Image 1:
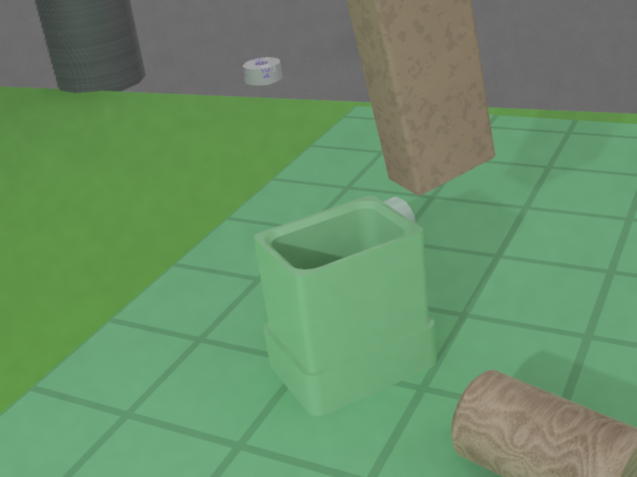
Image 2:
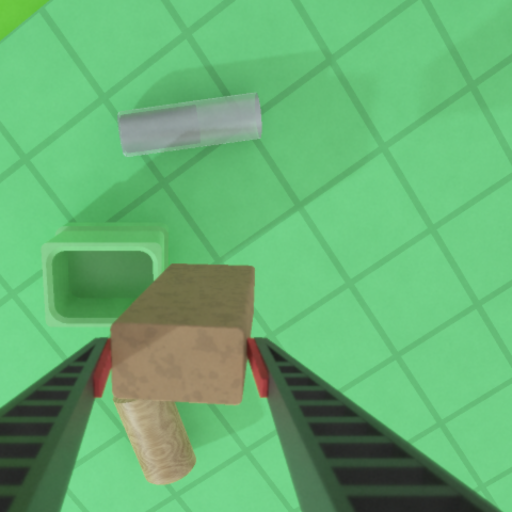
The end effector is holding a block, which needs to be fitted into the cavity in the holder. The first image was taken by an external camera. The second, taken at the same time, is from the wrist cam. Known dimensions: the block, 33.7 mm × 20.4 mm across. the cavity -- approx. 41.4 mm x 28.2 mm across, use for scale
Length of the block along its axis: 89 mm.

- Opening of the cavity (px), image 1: (337, 232)
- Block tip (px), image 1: (441, 167)
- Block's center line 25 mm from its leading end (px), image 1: (429, 103)
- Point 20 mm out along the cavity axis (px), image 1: (330, 179)
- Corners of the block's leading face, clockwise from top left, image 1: (386, 178), (462, 140), (497, 156), (418, 197)
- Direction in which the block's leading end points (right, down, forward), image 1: [0.25, 0.82, 0.52]
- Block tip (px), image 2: (211, 290)
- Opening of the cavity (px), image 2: (102, 285)
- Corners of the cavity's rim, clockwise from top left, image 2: (50, 251), (152, 251), (153, 318), (54, 318)
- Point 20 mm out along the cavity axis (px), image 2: (96, 297)
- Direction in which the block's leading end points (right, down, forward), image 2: [0.15, -0.26, 0.95]
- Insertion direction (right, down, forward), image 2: [0.00, -0.27, 0.96]
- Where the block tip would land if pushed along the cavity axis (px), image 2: (210, 284)
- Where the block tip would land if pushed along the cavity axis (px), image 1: (442, 194)
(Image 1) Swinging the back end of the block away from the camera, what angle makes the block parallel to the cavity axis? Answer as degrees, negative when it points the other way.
4
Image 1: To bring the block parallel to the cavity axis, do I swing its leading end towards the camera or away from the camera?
Towards
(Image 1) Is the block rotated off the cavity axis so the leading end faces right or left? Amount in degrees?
8° right
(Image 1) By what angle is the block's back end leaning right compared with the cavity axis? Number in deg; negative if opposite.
-8
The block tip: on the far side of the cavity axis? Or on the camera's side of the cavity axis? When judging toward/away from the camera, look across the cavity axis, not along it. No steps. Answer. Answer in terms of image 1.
Far side
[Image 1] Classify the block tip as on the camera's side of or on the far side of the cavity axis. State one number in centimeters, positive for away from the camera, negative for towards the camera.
2.27
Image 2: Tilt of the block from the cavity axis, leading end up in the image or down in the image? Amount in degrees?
1° down
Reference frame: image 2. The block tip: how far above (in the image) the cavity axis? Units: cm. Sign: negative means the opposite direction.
0.06
